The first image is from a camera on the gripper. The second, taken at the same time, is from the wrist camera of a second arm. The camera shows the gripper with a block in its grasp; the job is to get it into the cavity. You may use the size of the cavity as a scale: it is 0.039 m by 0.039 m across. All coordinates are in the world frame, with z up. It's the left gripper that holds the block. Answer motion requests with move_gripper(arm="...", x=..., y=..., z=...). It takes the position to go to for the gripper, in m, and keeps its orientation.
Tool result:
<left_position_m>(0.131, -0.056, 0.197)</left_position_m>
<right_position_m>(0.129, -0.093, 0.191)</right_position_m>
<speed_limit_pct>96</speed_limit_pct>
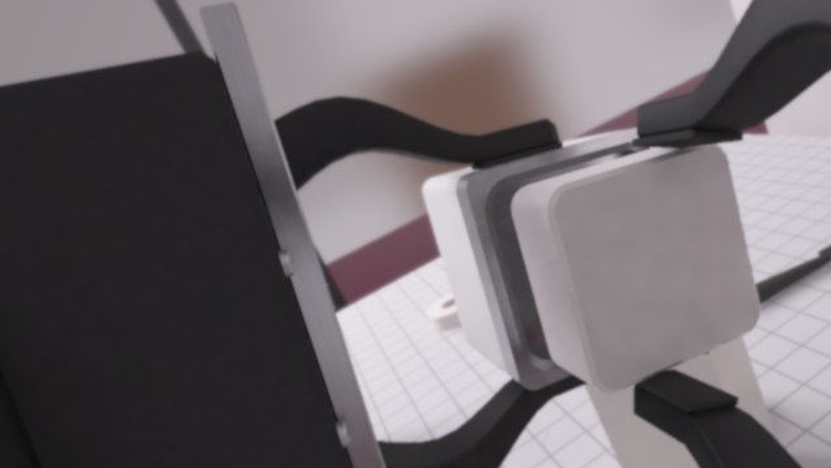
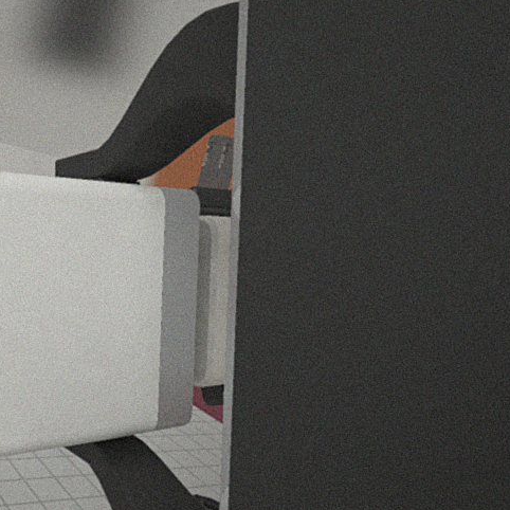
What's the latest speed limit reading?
96%
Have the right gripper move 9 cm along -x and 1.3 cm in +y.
move_gripper(arm="right", x=0.039, y=-0.080, z=0.191)
